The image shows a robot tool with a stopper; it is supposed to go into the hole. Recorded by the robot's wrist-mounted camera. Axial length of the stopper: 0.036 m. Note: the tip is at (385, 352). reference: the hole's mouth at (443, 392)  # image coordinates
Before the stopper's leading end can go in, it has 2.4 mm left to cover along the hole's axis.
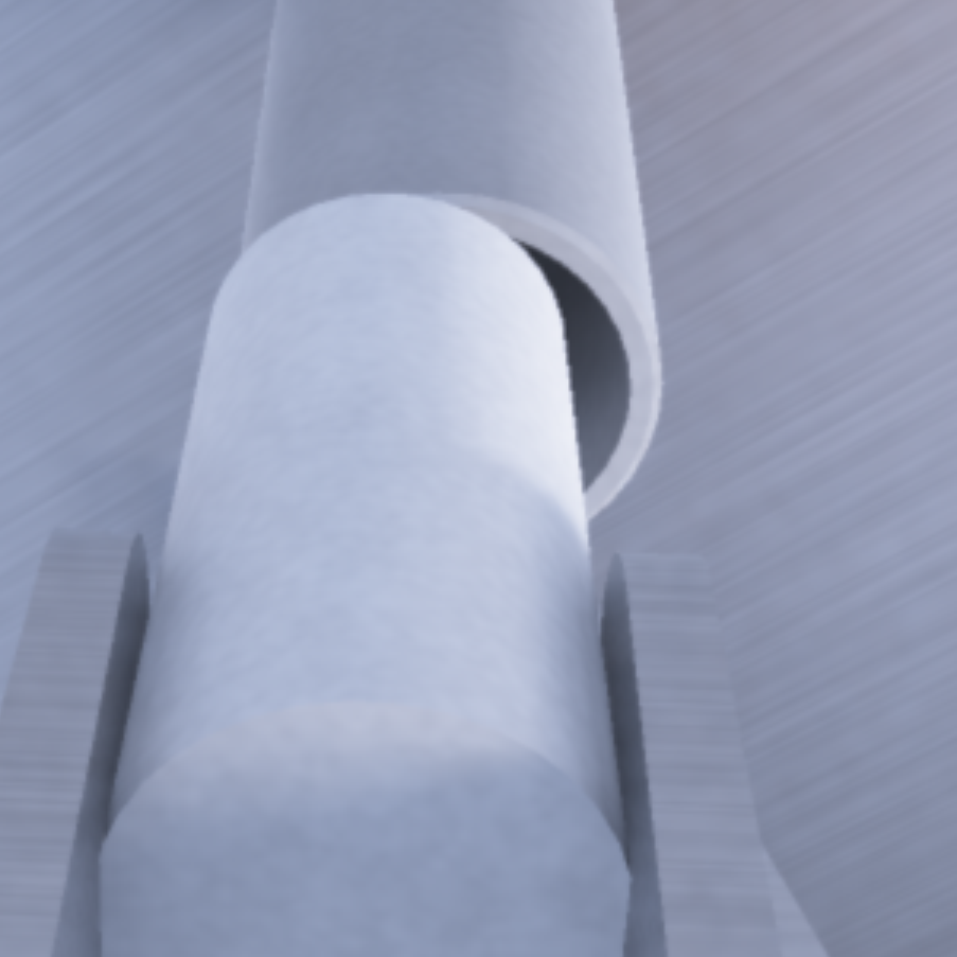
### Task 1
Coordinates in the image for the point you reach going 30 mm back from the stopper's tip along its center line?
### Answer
(367, 797)
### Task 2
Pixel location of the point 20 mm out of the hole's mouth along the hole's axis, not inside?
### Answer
(442, 660)
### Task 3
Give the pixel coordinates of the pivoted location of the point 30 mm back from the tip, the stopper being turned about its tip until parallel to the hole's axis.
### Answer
(367, 797)
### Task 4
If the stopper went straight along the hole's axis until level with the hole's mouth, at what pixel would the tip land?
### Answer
(386, 324)
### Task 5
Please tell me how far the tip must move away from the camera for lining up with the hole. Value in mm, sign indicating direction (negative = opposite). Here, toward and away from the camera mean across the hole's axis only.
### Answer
3
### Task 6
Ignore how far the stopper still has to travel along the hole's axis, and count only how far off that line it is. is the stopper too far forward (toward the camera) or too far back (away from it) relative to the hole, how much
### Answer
too far forward, 3 mm
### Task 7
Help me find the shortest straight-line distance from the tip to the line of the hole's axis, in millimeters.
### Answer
4 mm
